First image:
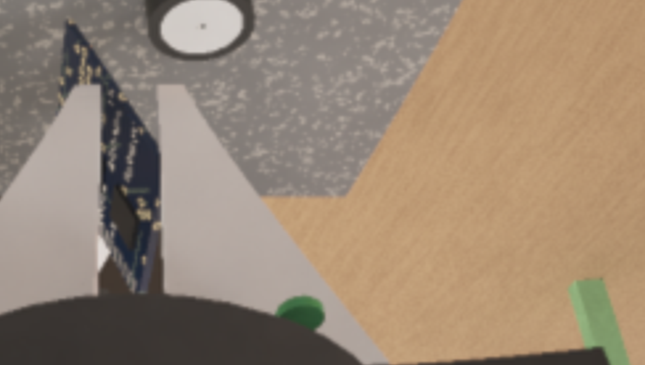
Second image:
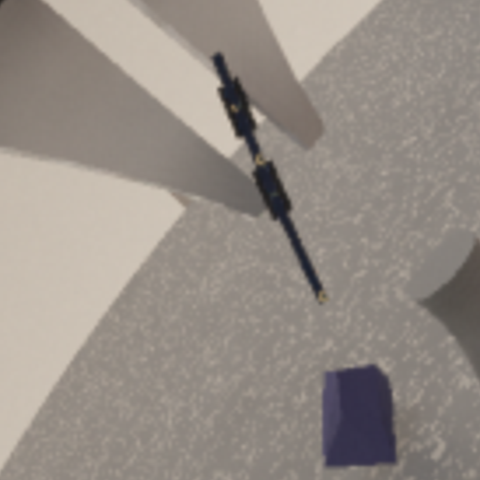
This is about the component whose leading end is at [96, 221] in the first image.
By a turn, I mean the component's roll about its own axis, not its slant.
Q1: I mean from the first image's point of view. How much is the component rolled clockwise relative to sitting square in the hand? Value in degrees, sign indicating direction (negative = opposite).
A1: -24
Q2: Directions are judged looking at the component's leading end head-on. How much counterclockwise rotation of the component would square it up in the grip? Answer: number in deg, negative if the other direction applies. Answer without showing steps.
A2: 24
